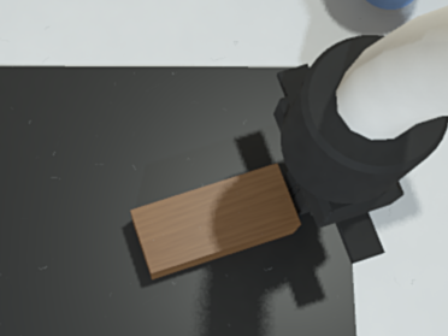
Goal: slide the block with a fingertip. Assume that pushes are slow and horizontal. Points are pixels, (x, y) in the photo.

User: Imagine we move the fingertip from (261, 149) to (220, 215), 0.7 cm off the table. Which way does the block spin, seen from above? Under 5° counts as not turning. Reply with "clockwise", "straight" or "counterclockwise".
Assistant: clockwise
